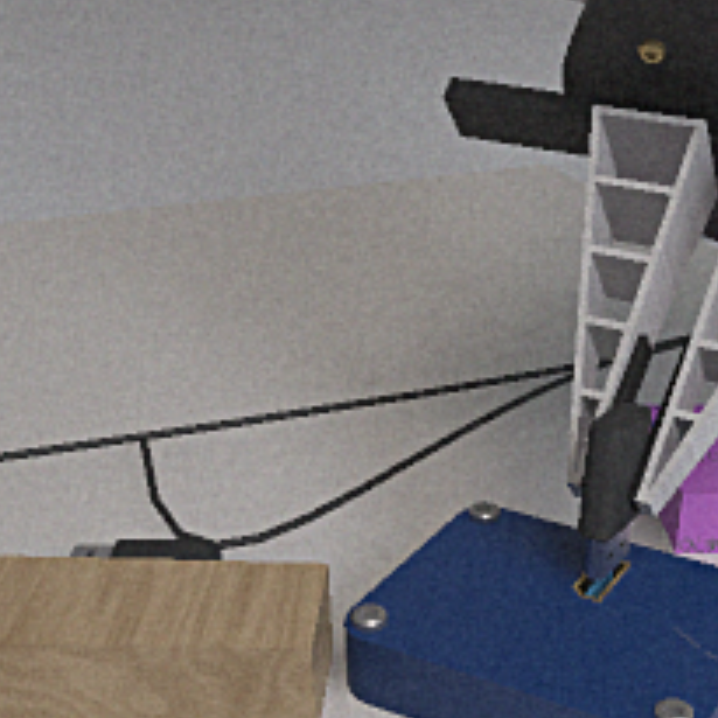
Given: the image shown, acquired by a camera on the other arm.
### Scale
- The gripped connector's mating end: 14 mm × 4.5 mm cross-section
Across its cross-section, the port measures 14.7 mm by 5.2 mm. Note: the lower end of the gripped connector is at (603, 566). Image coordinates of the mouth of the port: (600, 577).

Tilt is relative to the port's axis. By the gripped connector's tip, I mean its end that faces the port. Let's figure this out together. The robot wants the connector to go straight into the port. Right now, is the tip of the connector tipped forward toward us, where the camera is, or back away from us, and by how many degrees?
Forward toward us, 7 degrees.
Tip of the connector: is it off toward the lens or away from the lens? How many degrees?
Toward the lens, 7°
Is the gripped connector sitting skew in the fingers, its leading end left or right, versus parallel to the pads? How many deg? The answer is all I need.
right, 1°
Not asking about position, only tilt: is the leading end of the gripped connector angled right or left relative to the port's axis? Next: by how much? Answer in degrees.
left, 1°
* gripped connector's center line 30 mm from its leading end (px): (621, 418)
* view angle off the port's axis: 59°
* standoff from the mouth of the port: 1.9 mm
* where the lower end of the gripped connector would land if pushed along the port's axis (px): (602, 575)
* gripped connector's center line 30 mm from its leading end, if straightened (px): (617, 424)
